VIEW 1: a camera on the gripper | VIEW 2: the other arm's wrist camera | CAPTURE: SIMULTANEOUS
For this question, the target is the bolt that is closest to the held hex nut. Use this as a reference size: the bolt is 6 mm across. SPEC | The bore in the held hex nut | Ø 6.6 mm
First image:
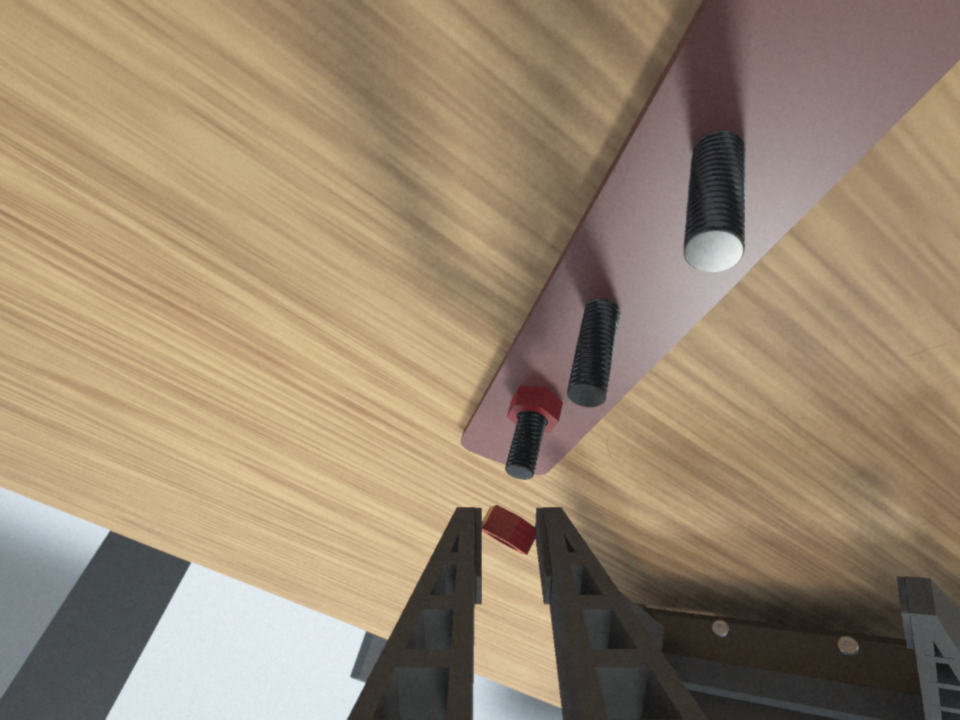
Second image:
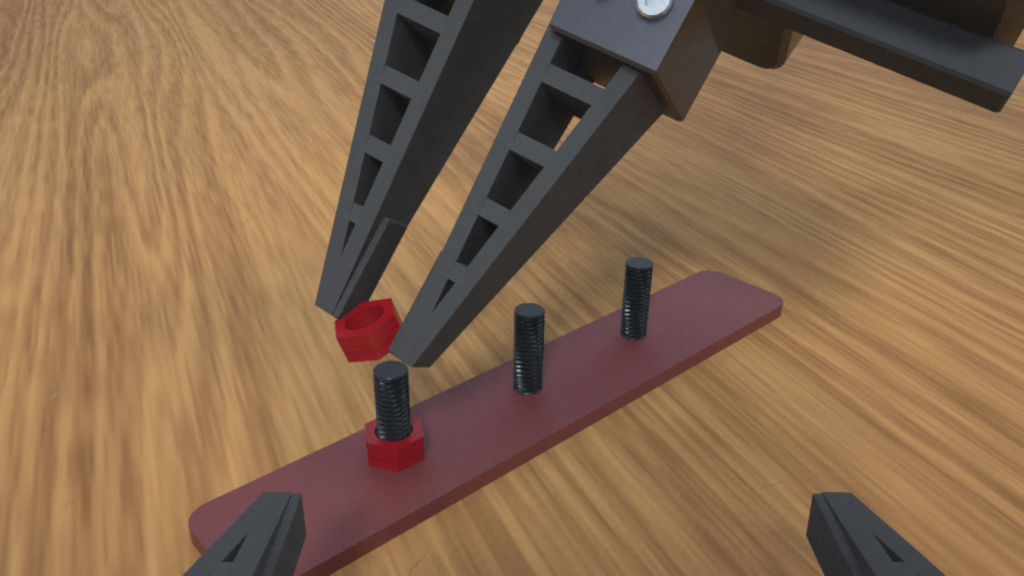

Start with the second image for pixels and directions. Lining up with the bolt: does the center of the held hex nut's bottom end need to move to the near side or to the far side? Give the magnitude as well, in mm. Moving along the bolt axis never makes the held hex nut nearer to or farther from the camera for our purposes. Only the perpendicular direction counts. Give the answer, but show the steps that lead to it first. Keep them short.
The second image: leading end at (376, 343), bolt at (390, 369)
The first image: leading end at (514, 517), bolt at (519, 473)
Let g be the gap along the axis, d the offset away from the second image's camera, and s the offset to the right in the second image
s ≈ -1.9 mm
In the second image it looks 4.2 mm out along the axis: 0.85 g + 0.53 d = 4.2
In the first image it looks 8.3 mm out along the axis: 0.91 g - 0.3 d - 0.3 s = 8.3
Solving: g = 7.3 mm, d = -3.7 mm
Final answer: Far side, 3.7 mm
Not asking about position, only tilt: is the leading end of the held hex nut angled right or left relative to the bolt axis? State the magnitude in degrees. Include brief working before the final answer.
Leading end at (376, 343)
10 mm back along its center line: (351, 291)
If it were straight, that would be at (373, 287)
The difference has a component of 22.3 px left
At about 6.65 px/mm, that's 22.3 / 6.65 = 3.4 mm
Its back end leans asin(3.4 / 10) = 20° that way, so its leading end points right
Final answer: Right, 20 deg
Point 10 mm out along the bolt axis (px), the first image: (506, 521)
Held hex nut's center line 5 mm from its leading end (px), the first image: (502, 541)
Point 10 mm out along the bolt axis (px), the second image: (387, 316)
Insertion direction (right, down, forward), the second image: [-0.02, 0.89, 0.45]
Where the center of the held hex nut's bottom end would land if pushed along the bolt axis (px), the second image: (379, 382)
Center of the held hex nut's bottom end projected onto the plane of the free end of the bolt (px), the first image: (522, 483)
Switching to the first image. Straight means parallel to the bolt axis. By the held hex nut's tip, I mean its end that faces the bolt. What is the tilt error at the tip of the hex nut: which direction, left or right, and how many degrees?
Right, 14°
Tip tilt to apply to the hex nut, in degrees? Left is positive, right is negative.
+14°
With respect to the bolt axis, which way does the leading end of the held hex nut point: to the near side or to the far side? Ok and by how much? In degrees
Near side, 14 deg
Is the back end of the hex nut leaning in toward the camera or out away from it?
away
